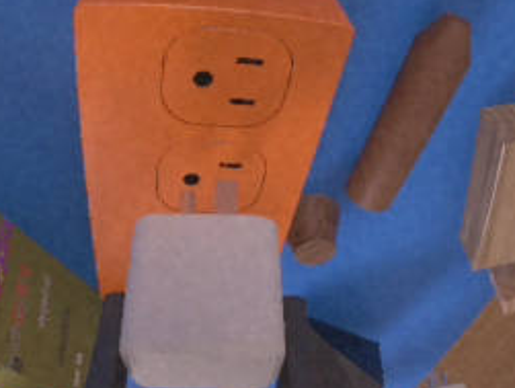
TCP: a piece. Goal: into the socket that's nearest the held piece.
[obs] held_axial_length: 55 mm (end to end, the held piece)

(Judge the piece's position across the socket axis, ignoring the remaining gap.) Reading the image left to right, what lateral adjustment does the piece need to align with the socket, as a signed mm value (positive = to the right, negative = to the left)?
+1 mm

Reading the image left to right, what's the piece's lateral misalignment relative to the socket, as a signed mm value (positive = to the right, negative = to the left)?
-1 mm

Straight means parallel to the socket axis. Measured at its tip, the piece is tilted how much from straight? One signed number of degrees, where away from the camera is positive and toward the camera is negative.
-3°

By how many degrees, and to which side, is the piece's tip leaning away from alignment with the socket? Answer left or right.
4 degrees, right

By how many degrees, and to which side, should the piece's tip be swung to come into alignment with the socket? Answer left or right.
4 degrees, left

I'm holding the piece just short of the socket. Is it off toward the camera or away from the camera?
It's off toward the camera.

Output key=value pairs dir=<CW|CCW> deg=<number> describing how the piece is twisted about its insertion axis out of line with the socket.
dir=CCW deg=6

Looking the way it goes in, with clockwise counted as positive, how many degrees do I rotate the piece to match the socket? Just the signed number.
+6
